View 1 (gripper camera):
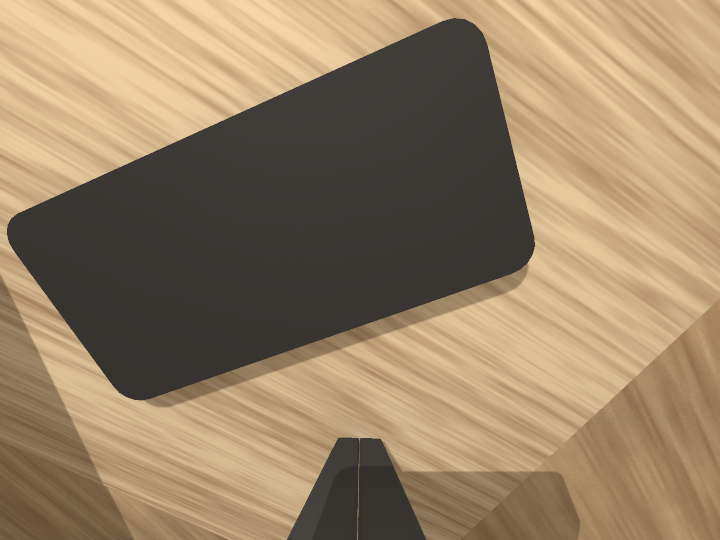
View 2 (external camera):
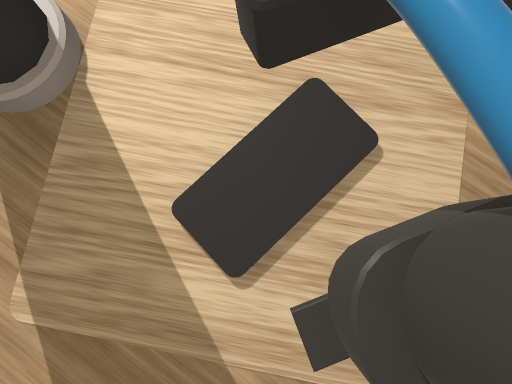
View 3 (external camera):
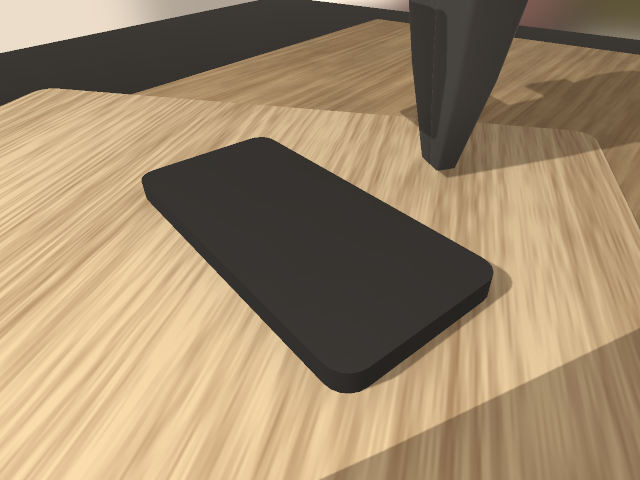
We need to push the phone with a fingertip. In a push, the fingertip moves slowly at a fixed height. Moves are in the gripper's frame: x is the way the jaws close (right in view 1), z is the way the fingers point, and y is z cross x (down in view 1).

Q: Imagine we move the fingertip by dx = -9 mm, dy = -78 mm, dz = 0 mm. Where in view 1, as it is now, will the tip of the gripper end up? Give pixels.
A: (332, 233)

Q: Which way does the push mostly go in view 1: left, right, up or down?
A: up

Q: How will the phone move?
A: It slides, and turns counterclockwise by about 20° (seen from above).
